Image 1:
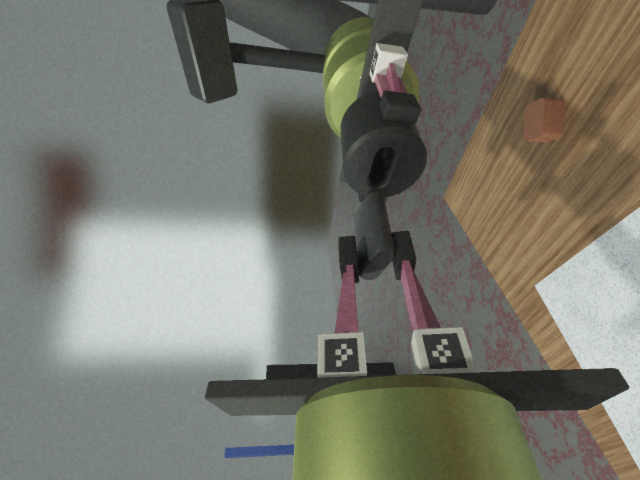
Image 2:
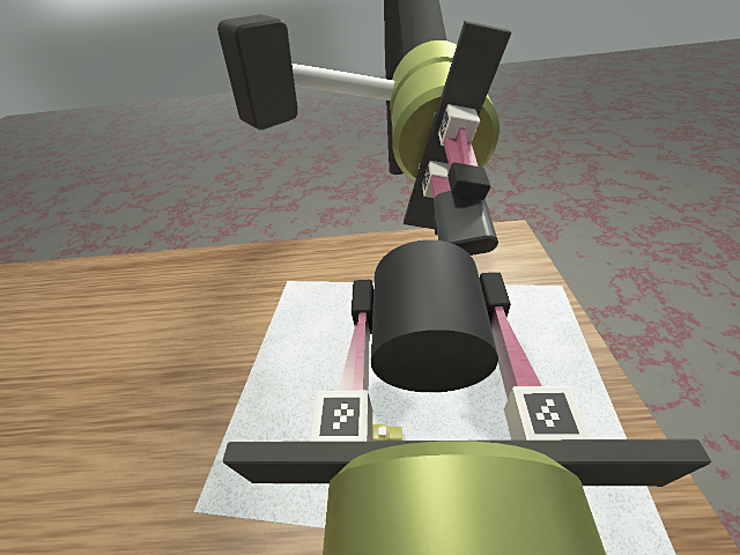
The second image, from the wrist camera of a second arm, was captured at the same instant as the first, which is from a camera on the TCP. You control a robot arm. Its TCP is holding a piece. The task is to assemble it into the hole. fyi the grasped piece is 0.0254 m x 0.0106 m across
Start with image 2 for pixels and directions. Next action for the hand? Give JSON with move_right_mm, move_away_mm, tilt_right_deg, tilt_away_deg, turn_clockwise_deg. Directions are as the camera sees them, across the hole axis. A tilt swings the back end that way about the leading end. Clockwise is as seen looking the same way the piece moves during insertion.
{"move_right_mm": -20.0, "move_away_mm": 0.0, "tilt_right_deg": 0, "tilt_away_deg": 0, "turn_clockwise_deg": -11}
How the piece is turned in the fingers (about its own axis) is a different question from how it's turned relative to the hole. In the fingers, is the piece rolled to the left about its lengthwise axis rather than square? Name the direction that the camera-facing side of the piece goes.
Yes
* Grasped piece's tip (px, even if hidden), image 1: (368, 208)
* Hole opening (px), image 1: (381, 169)
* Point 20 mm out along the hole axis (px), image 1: (386, 192)
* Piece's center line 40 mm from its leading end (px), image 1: (376, 265)
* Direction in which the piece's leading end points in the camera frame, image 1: [0.02, -0.74, 0.67]
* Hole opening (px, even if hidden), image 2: (425, 272)
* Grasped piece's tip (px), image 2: (468, 248)
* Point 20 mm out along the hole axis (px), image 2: (422, 242)
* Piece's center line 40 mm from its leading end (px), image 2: (457, 197)
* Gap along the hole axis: 10.0 mm
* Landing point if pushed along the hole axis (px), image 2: (472, 264)
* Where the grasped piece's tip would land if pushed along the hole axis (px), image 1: (366, 196)
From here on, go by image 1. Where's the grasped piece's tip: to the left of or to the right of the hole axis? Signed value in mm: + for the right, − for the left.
-10.9
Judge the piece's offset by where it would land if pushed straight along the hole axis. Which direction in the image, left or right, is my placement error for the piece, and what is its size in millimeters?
Left, 10.9 mm
